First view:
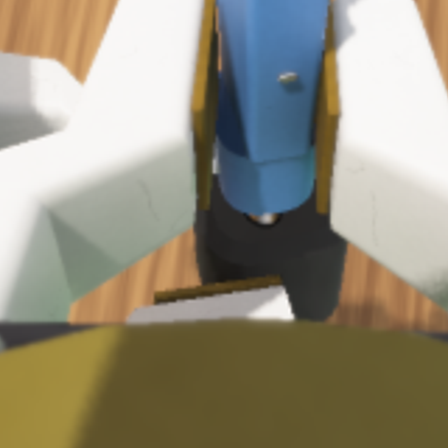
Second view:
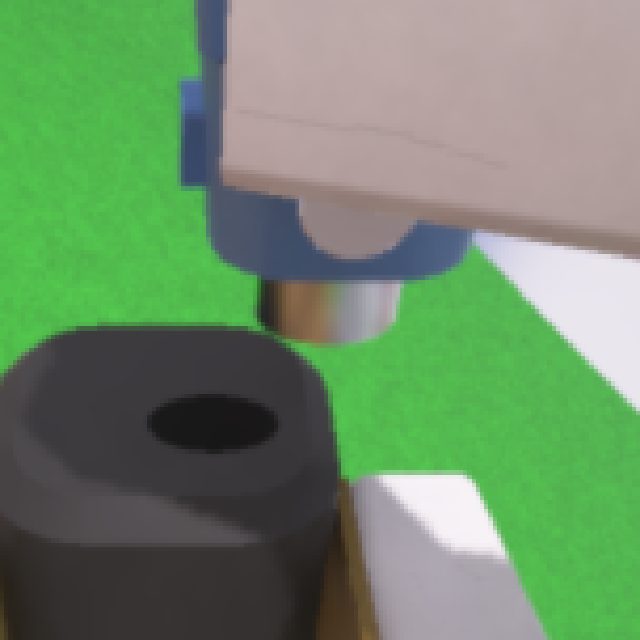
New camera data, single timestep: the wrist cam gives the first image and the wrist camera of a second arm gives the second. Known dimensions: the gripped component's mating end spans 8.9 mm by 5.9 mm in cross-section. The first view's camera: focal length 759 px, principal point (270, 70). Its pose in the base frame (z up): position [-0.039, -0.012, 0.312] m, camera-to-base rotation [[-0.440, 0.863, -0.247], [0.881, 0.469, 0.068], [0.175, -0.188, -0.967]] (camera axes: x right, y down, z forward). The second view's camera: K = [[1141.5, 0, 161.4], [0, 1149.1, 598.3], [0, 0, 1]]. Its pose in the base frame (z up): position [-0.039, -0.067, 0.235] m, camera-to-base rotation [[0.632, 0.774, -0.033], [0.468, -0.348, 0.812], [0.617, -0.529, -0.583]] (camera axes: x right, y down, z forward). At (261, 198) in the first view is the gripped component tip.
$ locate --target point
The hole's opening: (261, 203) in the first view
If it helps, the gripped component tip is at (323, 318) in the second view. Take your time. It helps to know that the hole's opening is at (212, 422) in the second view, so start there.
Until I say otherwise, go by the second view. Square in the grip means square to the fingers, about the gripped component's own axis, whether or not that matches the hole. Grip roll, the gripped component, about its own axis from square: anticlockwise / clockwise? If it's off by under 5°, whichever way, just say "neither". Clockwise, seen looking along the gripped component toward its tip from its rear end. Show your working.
Across its tip, its midline runs from (257, 318) to (390, 318)
Square in the fingers, that would run from (258, 308) to (390, 328)
So it's rolled about 15° anticlockwise
=> Anticlockwise

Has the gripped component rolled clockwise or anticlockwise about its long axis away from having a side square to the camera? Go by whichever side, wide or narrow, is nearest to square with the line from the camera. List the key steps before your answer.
Across its tip, its midline runs from (257, 318) to (390, 318)
Square to the camera, that would run from (257, 311) to (390, 325)
So it's rolled about 10° anticlockwise
=> Anticlockwise

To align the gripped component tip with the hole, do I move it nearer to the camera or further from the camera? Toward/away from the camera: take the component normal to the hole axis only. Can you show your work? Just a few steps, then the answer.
The second view: tip at (323, 318), hole at (212, 422)
The first view: tip at (261, 198), hole at (261, 203)
Let g be the gap along the axis, d the offset away from the second view's camera, and s the offset to the right in the second view
s ≈ 6.8 mm
In the second view it looks 6.7 mm out along the axis: 0.77 g + 0.64 d - 0.03 s = 6.7
In the first view it looks 0.0 mm across the axis (right is positive): 0.99 d + 0.14 s = 0.0
Solving: g = 9.8 mm, d = -1.0 mm
=> Further

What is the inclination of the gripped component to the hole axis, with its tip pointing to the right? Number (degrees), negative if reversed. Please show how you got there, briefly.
Tip at (323, 318)
10 mm back along its center line: (342, 167)
If it were straight, that would be at (342, 167)
The difference has a component of 0.5 px to the right
At about 17.82 px/mm, that's 0.5 / 17.82 = 0.0 mm
Its rear end leans asin(0.0 / 10) = 0° that way
=> 0

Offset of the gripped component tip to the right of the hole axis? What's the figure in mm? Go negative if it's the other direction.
6.8

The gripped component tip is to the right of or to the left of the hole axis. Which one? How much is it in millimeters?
6.8 mm right

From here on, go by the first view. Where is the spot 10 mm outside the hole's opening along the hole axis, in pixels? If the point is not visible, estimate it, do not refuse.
(262, 159)

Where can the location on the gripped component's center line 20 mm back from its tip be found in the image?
(263, 92)

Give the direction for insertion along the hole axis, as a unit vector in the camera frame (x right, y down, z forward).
[-0.02, 0.75, 0.67]

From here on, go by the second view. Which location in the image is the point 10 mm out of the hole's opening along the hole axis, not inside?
(218, 300)

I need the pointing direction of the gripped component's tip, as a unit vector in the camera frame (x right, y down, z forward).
[0.00, 0.66, 0.75]

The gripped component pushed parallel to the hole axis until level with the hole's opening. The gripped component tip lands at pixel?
(308, 438)

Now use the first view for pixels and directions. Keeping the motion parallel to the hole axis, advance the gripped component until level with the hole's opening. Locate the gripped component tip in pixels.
(260, 241)
